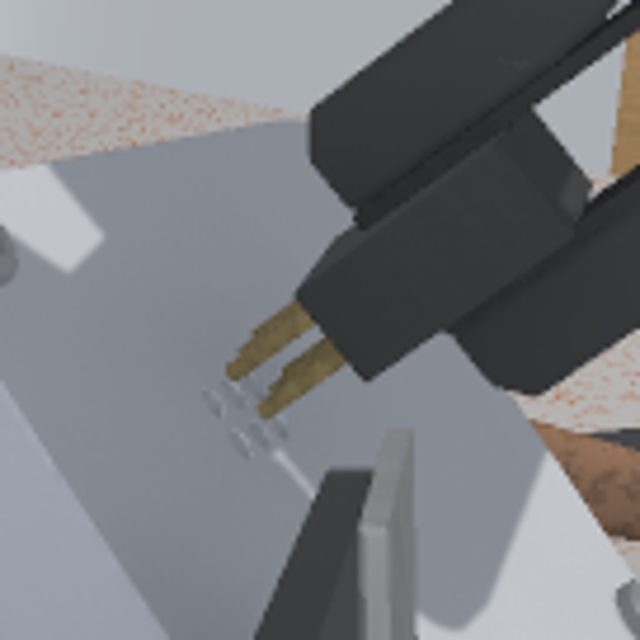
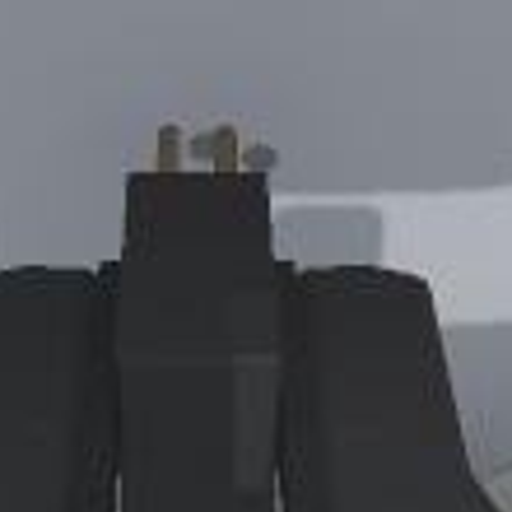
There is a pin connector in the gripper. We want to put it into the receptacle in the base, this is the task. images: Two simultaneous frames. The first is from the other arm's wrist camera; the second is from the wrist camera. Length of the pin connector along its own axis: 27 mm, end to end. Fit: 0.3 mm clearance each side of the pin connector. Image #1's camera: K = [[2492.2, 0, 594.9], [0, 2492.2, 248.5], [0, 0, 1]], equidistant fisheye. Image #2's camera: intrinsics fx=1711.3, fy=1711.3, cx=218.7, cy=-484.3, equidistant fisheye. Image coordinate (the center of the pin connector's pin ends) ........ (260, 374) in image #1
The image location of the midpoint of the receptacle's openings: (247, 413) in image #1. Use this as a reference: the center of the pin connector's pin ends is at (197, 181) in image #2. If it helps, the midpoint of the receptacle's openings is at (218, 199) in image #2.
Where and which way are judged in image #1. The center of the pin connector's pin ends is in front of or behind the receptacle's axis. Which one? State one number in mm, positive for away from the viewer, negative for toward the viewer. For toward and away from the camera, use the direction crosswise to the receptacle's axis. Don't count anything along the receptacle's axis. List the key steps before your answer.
Image #1: tip at (260, 374), receptacle at (247, 413)
Image #2: tip at (197, 181), receptacle at (218, 199)
Let g be the gap along the axis, d the offset away from image #1's camera, and s the offset downward in image #1
s ≈ -1.7 mm
In image #1 it looks 2.4 mm out along the axis: 0.9 g + 0.44 d = 2.4
In image #2 it looks -1.2 mm out along the axis: 0.52 g - 0.84 d + 0.15 s = -1.2
Solving: g = 1.6 mm, d = 2.1 mm
Answer: +2.1
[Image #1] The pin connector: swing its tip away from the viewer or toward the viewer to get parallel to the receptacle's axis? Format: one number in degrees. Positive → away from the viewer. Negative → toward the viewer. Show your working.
Tip at (260, 374)
20 mm back along its center line: (472, 220)
If it were straight, that would be at (473, 220)
The difference has a component of 1.0 px toward the viewer
At about 4.77 px/mm, that's 1.0 / 4.77 = 0.2 mm
Its back end leans asin(0.2 / 20) = 1° that way, so its tip points away from the viewer
Answer: -1
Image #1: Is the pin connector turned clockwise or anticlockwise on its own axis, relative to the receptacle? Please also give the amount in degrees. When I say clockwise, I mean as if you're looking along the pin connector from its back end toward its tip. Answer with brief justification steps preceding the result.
Across its tip, its midline runs from (240, 350) to (279, 398)
Matched to the receptacle, that would run from (243, 348) to (277, 400)
So it's rolled about 14° anticlockwise
Answer: anticlockwise, 14 degrees
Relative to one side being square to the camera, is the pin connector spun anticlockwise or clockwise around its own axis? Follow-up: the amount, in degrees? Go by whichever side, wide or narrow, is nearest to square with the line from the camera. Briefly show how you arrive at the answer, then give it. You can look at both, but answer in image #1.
Across its tip, its midline runs from (240, 350) to (279, 398)
Square to the camera, that would run from (241, 349) to (278, 400)
So it's rolled about 8° anticlockwise
Answer: anticlockwise, 8 degrees
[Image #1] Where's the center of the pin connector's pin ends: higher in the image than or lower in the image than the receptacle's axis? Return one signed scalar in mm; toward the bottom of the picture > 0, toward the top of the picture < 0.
-1.7
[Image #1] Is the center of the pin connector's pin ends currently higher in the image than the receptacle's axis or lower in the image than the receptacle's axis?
higher
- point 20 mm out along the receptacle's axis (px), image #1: (462, 259)
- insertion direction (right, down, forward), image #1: [-0.78, 0.55, 0.30]
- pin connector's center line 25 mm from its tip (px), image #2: (198, 426)
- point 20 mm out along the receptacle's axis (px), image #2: (224, 382)
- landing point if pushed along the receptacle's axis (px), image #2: (197, 168)
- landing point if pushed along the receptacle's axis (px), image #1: (243, 386)
